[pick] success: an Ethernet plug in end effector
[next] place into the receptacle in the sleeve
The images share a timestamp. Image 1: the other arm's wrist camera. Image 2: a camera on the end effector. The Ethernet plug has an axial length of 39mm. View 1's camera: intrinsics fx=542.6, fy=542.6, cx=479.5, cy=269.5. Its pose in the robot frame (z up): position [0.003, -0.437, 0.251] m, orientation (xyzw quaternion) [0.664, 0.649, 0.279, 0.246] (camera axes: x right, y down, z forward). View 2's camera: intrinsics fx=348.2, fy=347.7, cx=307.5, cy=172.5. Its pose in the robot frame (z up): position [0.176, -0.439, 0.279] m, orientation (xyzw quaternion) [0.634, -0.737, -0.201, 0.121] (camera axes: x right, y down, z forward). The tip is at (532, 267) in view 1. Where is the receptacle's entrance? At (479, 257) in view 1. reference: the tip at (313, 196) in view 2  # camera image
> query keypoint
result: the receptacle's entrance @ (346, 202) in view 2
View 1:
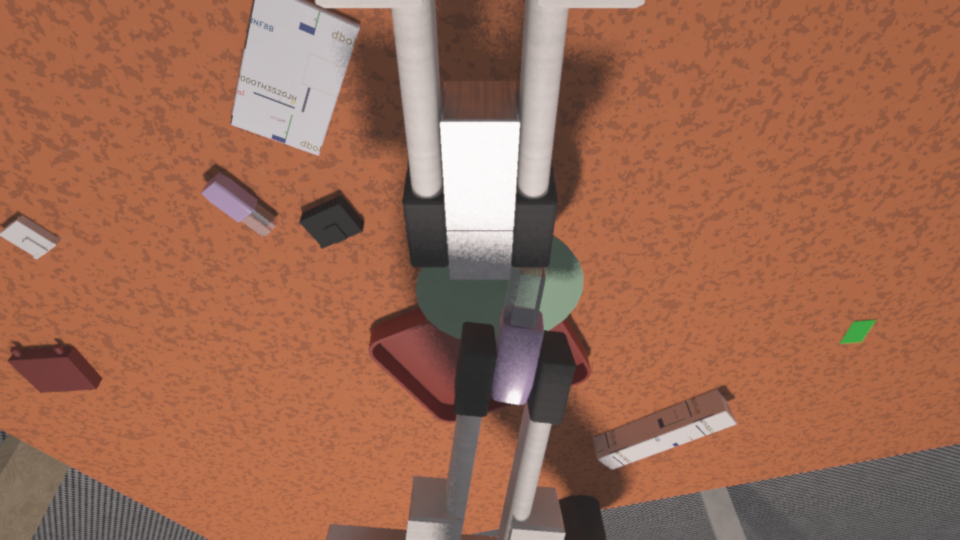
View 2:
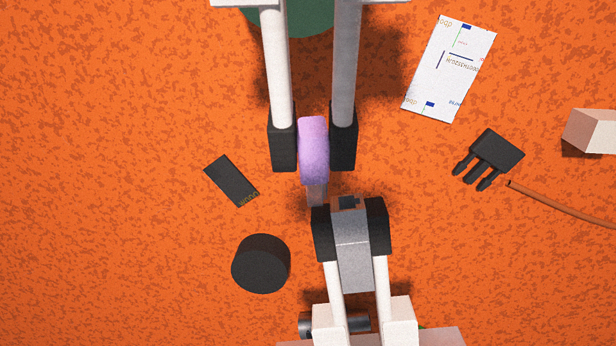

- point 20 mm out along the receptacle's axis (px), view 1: (479, 306)
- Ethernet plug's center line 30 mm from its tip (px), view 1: (514, 363)
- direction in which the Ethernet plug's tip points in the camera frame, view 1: [0.14, -0.91, -0.39]
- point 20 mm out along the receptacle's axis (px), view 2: (341, 160)
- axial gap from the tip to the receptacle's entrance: 5 mm
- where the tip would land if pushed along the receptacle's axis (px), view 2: (315, 205)
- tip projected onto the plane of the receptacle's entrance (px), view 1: (533, 255)
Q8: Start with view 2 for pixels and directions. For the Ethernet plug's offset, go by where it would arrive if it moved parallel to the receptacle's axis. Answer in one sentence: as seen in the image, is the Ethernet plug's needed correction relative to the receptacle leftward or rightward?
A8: Its needed correction is rightward.
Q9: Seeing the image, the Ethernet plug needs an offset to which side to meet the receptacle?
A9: The right
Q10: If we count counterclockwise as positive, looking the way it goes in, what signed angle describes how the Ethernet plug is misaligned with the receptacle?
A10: 6°
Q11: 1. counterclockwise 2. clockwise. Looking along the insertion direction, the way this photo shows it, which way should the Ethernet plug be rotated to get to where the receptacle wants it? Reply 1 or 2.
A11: 2
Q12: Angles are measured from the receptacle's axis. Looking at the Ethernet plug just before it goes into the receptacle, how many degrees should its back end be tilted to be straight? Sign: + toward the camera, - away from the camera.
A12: -24°
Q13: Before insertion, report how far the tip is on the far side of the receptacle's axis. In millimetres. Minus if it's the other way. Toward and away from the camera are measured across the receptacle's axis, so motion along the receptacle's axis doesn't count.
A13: 1
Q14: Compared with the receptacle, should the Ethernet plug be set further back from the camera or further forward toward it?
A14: Further forward
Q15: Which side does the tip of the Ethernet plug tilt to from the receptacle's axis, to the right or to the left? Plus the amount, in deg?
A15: left, 7°
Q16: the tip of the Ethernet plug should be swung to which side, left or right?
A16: right
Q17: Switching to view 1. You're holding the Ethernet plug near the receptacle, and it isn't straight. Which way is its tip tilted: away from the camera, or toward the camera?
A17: away
